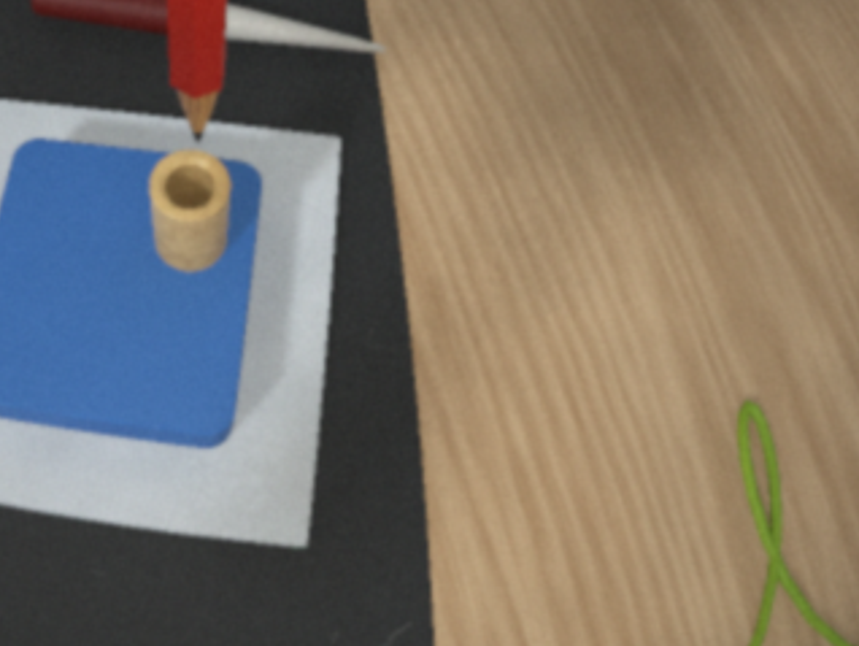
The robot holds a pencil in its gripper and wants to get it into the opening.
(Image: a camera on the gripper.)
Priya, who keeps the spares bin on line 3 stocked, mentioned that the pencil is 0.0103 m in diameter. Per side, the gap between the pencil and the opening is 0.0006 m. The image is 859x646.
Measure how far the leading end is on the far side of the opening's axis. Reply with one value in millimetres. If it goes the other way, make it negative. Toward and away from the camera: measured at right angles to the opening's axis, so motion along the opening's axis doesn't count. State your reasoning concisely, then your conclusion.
Leading end at (197, 140), opening at (189, 183)
Gap along the axis ≈ 28.7 mm
Pushed straight in, it lands at (197, 206)
Its miss has a component of 23.3 px toward the camera
Scale that way ≈ 3.91 px/mm
Offset = 23.3 / 3.91 = 6.0 mm
Final answer: -6.0
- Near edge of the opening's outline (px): (190, 206)
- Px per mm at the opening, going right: 4.4
